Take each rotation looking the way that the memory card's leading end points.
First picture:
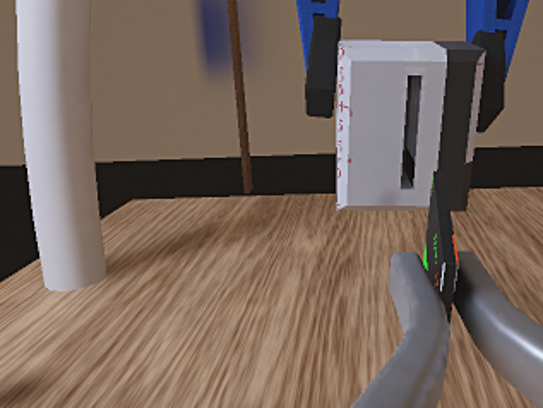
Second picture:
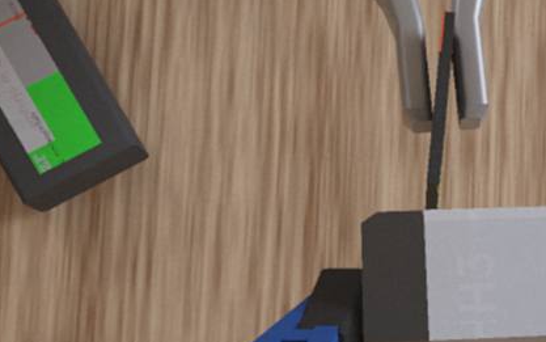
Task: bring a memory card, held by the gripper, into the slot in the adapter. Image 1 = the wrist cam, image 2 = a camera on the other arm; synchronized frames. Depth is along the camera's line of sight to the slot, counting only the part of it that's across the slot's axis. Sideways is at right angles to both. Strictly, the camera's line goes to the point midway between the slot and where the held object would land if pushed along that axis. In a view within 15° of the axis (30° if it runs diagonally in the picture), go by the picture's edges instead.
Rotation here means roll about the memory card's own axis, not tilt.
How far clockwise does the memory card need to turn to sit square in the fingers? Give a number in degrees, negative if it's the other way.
1
